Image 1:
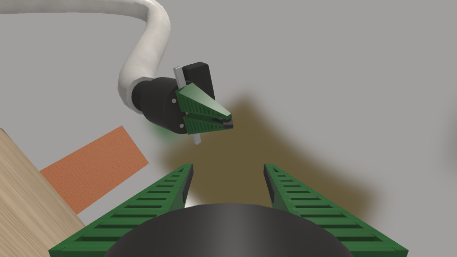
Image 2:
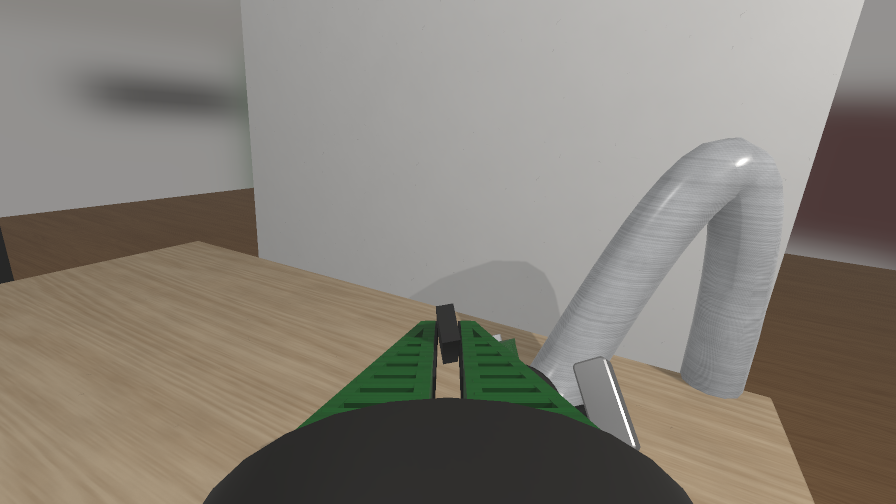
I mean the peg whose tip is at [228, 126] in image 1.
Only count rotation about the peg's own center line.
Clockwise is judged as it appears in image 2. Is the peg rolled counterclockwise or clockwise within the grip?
Counterclockwise
